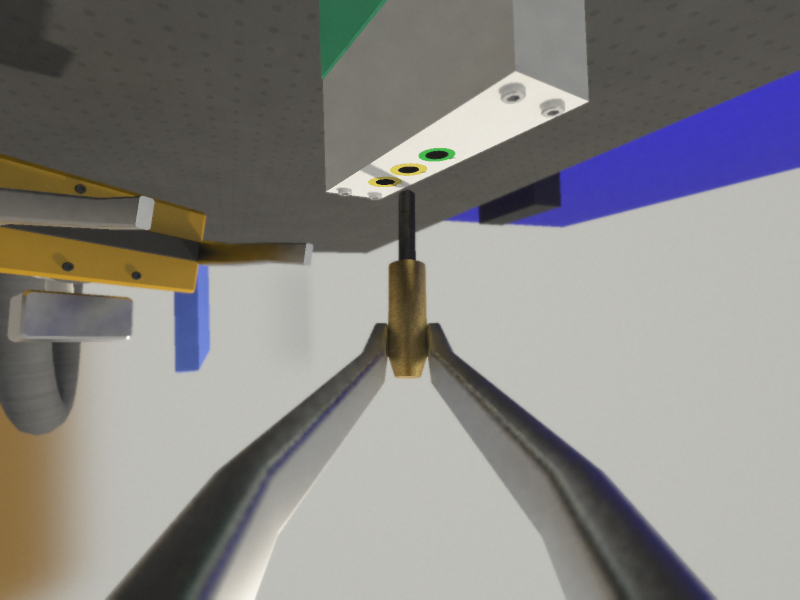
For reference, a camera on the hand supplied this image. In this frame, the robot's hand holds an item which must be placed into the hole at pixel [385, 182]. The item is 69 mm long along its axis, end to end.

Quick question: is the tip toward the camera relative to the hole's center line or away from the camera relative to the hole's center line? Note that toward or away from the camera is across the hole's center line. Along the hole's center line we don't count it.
away
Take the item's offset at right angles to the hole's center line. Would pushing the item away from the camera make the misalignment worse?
Yes
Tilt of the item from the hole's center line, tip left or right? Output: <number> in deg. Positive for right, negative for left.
+2
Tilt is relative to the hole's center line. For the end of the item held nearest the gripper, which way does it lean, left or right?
left
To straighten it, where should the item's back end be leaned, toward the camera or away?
It should be leaned away from the camera.
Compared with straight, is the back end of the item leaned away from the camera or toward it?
Toward the camera
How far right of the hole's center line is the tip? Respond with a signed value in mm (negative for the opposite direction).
+7.8
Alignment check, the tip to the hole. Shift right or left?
left
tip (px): (406, 192)
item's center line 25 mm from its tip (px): (407, 253)
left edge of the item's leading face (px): (400, 192)
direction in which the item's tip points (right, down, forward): [0.00, -0.96, 0.30]
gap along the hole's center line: 2.2 mm
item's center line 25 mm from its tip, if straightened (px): (408, 258)
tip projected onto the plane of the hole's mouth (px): (406, 187)
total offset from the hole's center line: 10.7 mm
